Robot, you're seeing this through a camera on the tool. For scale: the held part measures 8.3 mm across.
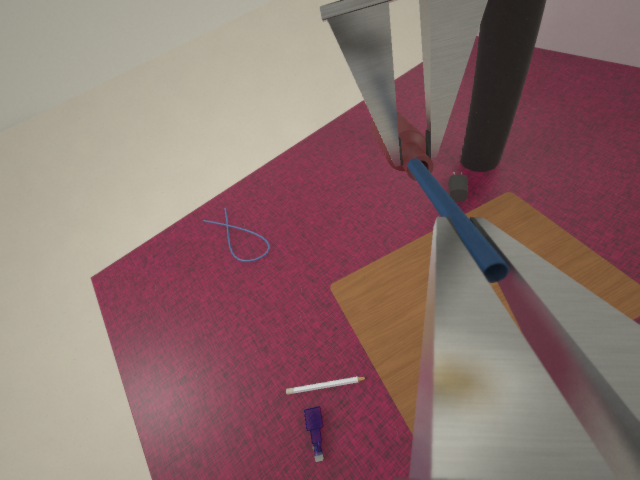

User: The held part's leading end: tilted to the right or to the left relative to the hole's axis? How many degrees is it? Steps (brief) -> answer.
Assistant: Leading end at (414, 164)
50 mm back along its center line: (439, 197)
If it were straight, that would be at (439, 198)
The difference has a component of 0.5 px to the left
At about 2.08 px/mm, that's 0.5 / 2.08 = 0.2 mm
Its back end leans asin(0.2 / 50) = 0° that way
=> 0 deg

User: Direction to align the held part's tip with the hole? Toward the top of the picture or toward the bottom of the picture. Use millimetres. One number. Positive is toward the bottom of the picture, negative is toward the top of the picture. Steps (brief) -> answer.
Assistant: Leading end at (414, 164), hole at (420, 168)
Gap along the axis ≈ 3.0 mm
Pushed straight in, it lands at (413, 163)
Its miss has a component of 5.5 px toward the top of the picture
Scale that way ≈ 1.56 px/mm
Offset = 5.5 / 1.56 = 3.5 mm
=> 3.5

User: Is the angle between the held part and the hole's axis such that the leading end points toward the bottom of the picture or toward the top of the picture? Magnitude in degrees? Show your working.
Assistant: Leading end at (414, 164)
50 mm back along its center line: (439, 197)
If it were straight, that would be at (439, 198)
The difference has a component of 1.0 px toward the top of the picture
At about 1.95 px/mm, that's 1.0 / 1.95 = 0.5 mm
Its back end leans asin(0.5 / 50) = 1° that way, so its leading end points toward the bottom of the picture
=> Down, 1 deg

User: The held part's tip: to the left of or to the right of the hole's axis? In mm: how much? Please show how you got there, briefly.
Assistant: Leading end at (414, 164), hole at (420, 168)
Gap along the axis ≈ 3.0 mm
Pushed straight in, it lands at (413, 163)
Its miss has a component of 7.9 px to the left
Scale that way ≈ 1.59 px/mm
Offset = 7.9 / 1.59 = 5.0 mm
=> Left, 5.0 mm
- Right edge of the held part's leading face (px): (421, 164)
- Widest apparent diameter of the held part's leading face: 14 px
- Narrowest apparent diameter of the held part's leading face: 12 px
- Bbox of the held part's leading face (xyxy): [407, 158, 421, 171]
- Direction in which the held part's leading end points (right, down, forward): [0.02, -0.53, 0.85]
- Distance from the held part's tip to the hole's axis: 6.1 mm
